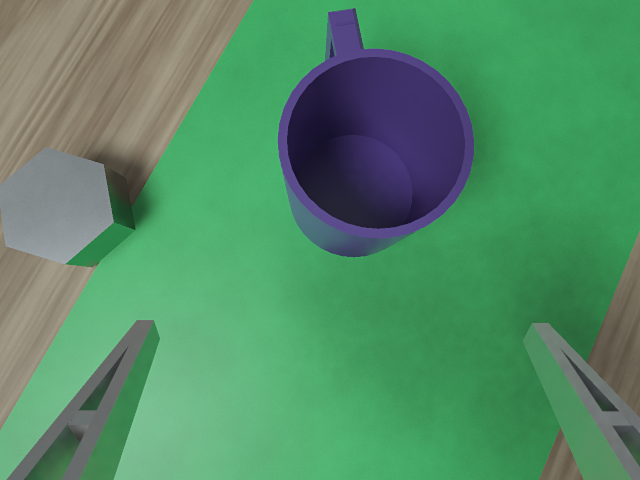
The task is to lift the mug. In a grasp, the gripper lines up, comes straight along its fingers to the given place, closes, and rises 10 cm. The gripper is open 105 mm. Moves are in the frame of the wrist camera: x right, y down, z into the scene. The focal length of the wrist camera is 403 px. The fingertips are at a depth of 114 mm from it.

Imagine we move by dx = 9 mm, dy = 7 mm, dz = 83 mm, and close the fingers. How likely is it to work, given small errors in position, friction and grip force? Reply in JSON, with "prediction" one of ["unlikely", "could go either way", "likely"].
{"prediction": "unlikely"}

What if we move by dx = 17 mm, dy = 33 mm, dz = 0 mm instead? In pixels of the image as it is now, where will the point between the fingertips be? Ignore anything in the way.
(404, 448)

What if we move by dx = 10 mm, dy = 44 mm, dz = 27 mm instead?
(368, 440)

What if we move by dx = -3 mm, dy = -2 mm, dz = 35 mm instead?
(329, 303)

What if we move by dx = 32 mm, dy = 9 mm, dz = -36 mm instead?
(518, 418)
